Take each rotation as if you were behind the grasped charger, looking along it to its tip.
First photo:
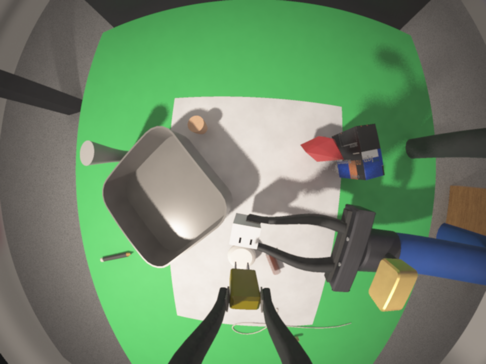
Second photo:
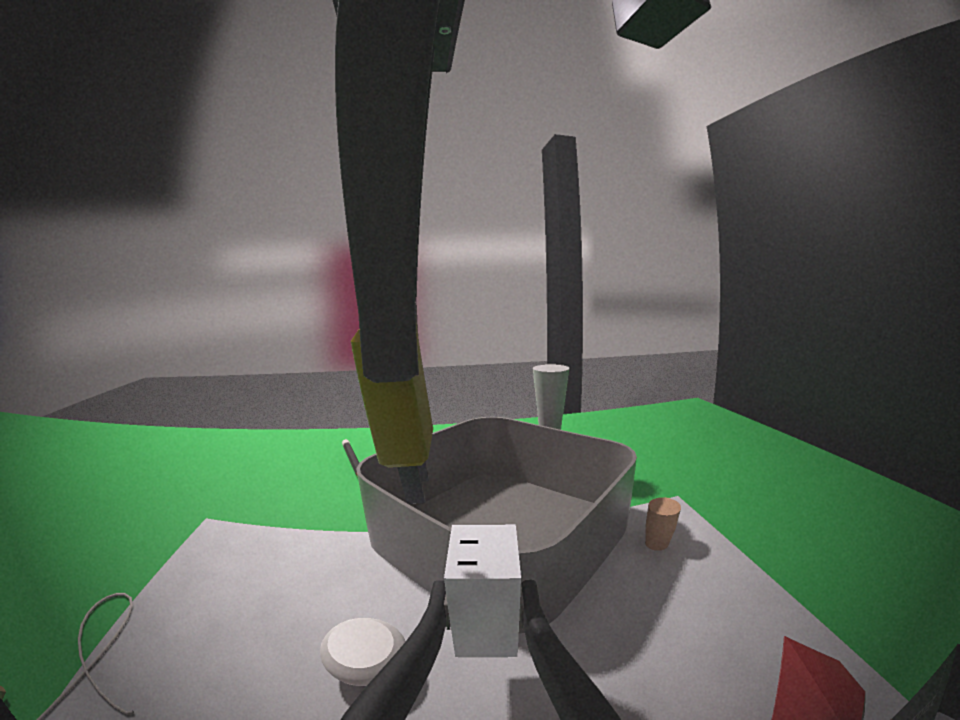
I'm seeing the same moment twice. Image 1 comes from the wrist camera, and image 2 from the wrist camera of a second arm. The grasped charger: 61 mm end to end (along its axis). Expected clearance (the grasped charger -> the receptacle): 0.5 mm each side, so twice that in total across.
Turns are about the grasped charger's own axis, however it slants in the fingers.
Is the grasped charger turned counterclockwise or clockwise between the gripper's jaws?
clockwise
